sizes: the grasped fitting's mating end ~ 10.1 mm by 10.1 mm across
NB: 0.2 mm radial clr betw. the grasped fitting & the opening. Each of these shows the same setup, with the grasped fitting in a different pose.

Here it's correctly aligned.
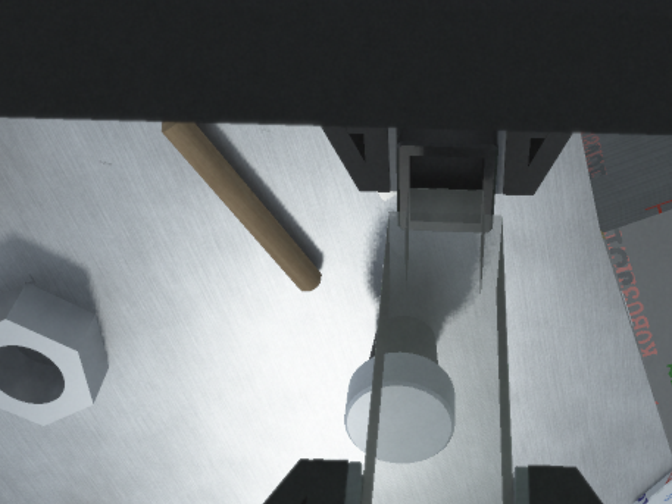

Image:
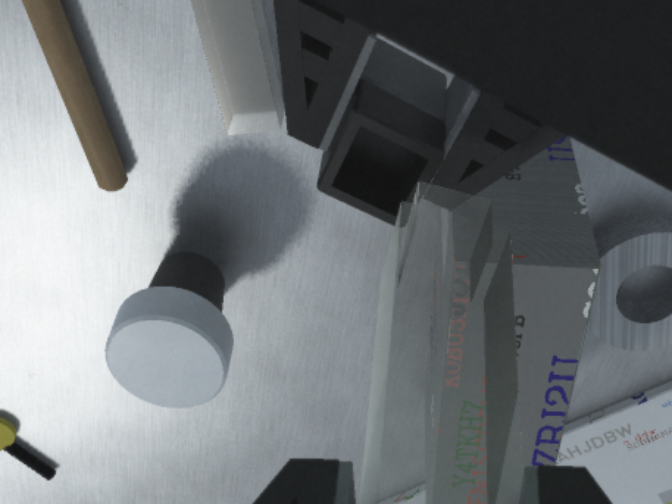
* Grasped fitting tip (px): (445, 220)
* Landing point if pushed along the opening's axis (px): (446, 188)

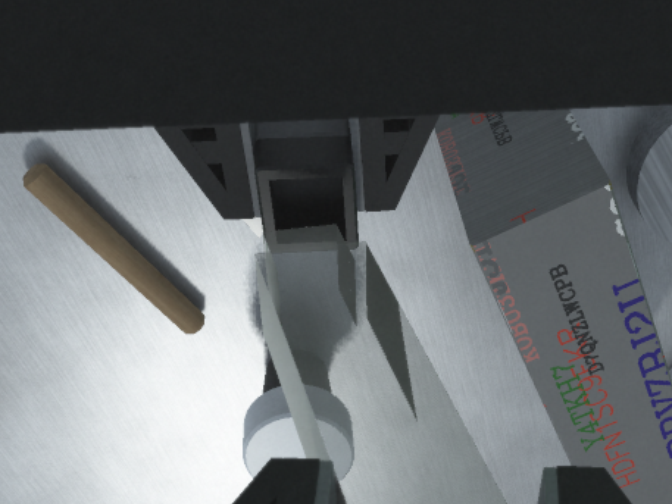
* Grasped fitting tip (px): (301, 259)
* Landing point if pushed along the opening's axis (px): (299, 215)
